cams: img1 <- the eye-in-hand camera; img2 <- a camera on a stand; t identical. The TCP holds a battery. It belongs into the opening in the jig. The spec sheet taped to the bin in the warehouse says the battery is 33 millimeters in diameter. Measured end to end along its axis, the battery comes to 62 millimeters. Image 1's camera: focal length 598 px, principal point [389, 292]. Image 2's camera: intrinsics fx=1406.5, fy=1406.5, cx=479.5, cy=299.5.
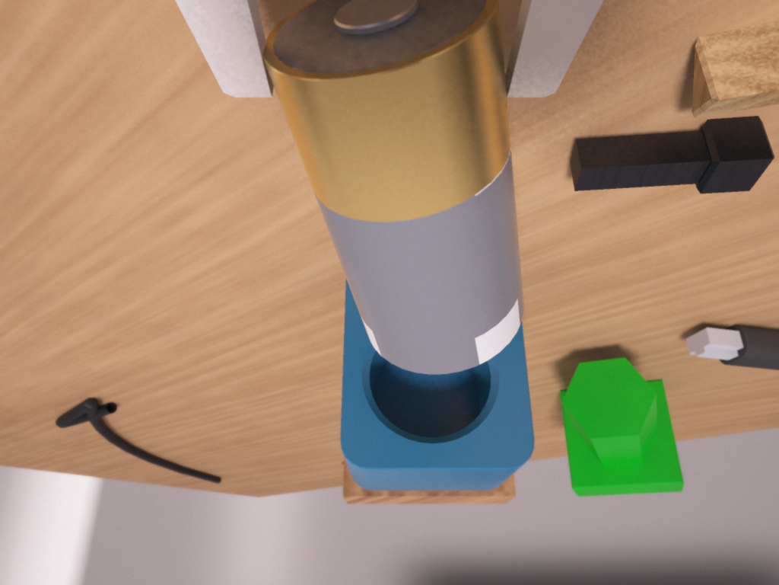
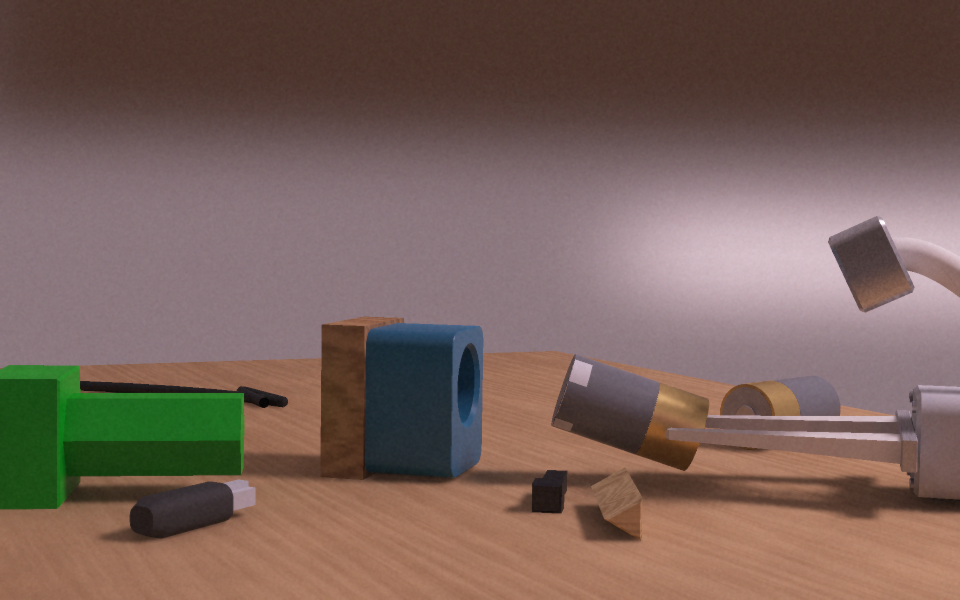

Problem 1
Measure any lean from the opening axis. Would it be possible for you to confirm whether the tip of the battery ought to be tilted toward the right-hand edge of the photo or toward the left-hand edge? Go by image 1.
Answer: It ought to be tilted toward the left-hand edge.
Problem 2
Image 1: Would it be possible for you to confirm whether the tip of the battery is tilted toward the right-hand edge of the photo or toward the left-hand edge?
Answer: It is tilted toward the right-hand edge.
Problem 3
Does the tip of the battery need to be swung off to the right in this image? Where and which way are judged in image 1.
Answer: No.
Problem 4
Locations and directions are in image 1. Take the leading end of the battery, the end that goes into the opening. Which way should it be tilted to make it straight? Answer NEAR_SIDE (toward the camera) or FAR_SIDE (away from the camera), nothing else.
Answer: FAR_SIDE
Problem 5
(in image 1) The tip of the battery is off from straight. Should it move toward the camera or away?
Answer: away
